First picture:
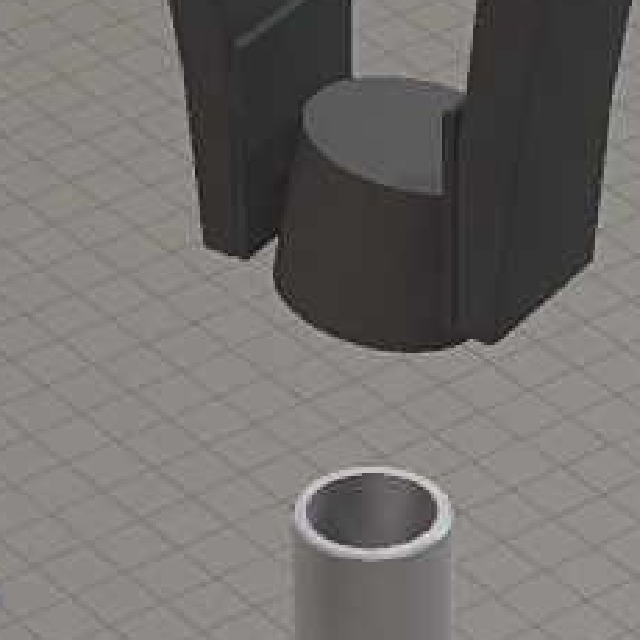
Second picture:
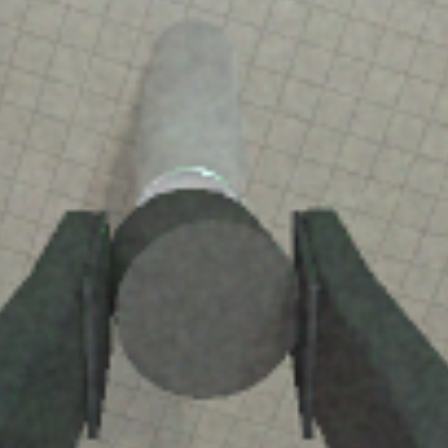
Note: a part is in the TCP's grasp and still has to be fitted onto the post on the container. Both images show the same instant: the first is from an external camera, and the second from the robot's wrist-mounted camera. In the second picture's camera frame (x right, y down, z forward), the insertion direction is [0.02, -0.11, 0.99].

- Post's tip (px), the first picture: (371, 510)
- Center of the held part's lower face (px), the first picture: (382, 292)
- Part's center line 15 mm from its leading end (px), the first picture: (409, 164)
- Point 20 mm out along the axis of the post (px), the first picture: (369, 346)
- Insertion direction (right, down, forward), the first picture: [0.02, 0.81, 0.59]
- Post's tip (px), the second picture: (189, 220)
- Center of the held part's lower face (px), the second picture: (188, 269)
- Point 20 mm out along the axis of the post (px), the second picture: (188, 271)
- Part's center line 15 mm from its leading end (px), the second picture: (206, 303)
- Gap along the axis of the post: 25 mm
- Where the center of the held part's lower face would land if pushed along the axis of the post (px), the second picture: (189, 205)
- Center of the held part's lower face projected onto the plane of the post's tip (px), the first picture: (385, 499)
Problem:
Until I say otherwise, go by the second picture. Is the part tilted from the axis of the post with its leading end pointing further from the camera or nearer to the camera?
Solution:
Further
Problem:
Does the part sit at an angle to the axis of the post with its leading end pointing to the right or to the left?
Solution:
Left
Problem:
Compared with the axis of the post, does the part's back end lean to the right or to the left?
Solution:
Right
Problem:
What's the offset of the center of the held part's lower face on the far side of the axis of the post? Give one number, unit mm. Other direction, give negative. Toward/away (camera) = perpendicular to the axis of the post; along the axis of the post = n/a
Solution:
-2
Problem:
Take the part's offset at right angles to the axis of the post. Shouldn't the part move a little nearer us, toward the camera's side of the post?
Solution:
No
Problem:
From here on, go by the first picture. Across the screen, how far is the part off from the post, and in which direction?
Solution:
1 mm to the right
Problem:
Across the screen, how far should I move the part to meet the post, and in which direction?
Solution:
1 mm to the left
